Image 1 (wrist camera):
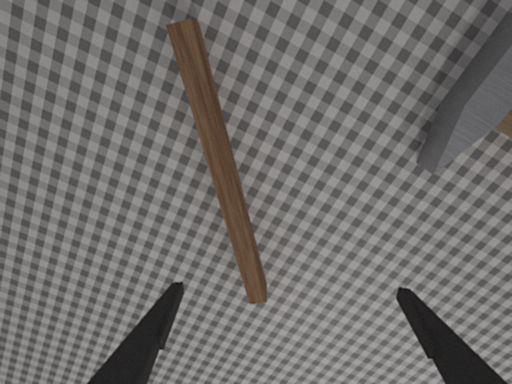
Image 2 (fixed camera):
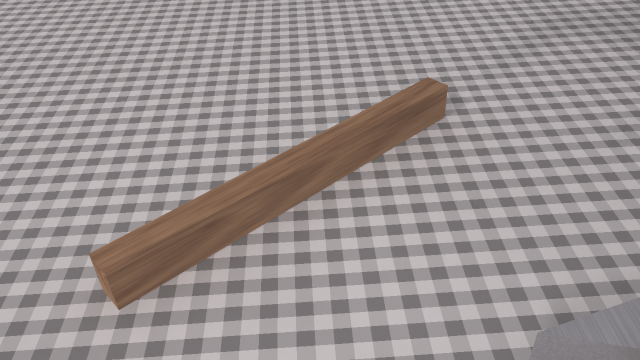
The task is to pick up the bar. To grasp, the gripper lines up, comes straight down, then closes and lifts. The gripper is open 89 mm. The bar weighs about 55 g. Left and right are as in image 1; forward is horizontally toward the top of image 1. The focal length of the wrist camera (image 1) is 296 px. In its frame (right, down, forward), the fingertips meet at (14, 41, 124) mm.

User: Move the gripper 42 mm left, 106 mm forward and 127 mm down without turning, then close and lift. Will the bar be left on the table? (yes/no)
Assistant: no
